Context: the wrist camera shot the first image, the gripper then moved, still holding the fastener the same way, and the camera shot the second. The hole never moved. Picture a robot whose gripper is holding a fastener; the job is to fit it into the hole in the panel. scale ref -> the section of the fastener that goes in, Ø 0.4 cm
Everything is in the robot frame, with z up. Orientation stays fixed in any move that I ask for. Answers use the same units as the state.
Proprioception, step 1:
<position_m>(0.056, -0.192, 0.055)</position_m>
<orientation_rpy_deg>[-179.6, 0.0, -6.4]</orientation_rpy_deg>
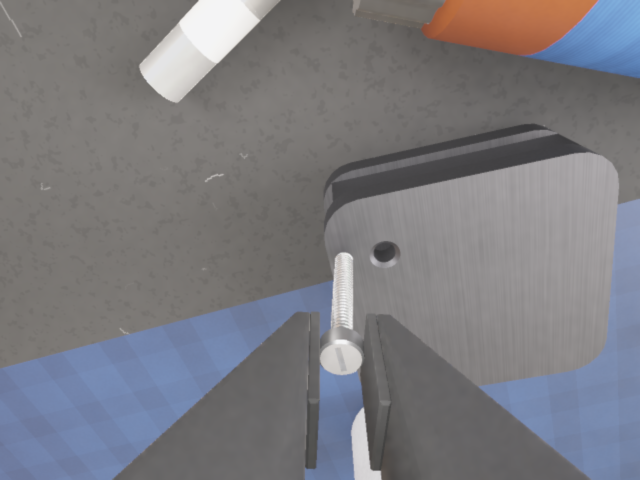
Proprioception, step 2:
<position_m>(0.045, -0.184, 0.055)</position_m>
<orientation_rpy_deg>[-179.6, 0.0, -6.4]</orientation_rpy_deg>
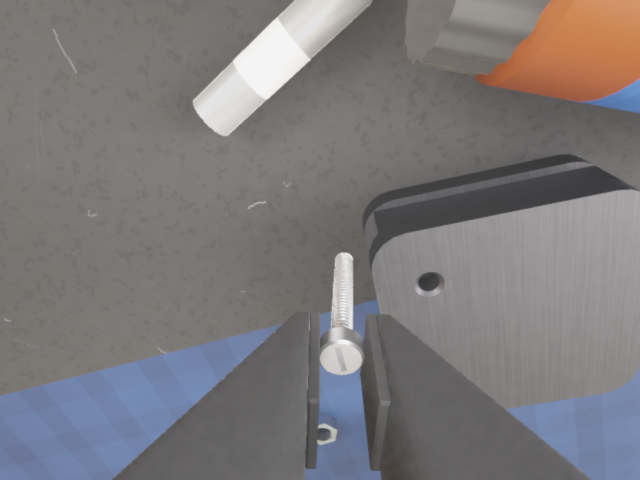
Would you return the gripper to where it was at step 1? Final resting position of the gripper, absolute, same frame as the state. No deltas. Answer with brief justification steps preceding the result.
Now at (0.045, -0.184, 0.055)
Move by (0.011, -0.008, 0.000)
x: 0.045 + 0.011 = 0.056
y: -0.184 - 0.008 = -0.192
z: 0.055 + 0.000 = 0.055
=> (0.056, -0.192, 0.055)
